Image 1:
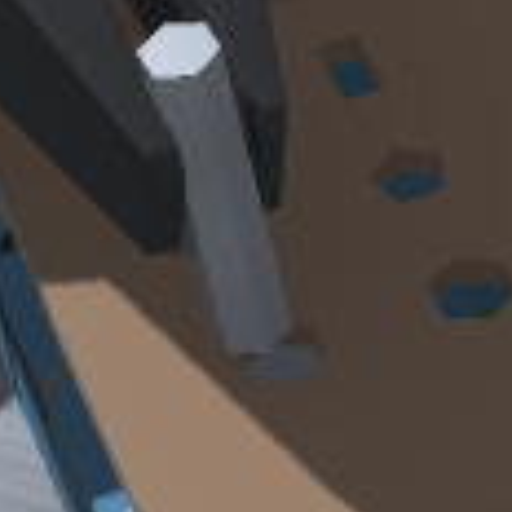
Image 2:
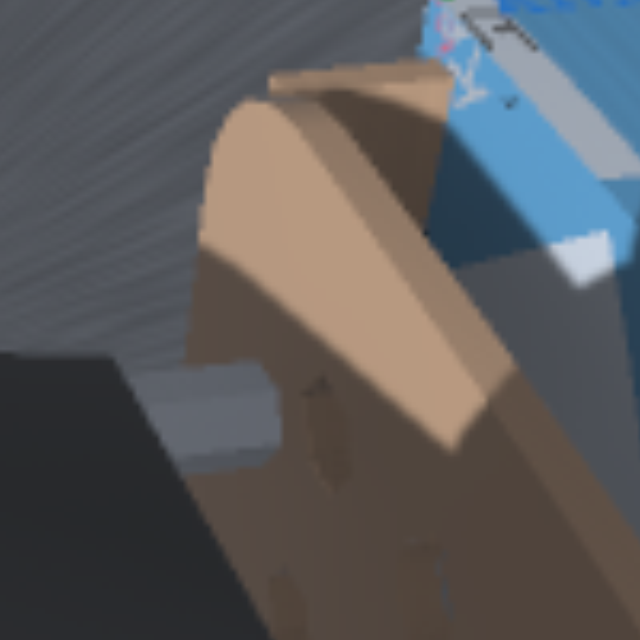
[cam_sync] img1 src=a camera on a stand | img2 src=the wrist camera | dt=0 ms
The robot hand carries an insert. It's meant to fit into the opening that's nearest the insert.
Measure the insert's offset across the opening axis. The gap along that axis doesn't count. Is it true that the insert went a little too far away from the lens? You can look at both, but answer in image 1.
No
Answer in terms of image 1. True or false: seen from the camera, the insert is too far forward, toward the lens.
True
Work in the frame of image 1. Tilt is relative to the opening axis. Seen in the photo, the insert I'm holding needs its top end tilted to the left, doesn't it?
No
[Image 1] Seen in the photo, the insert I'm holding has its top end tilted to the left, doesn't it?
Yes
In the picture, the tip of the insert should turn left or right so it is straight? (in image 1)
left
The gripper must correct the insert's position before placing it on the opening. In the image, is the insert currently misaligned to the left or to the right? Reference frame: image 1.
To the left
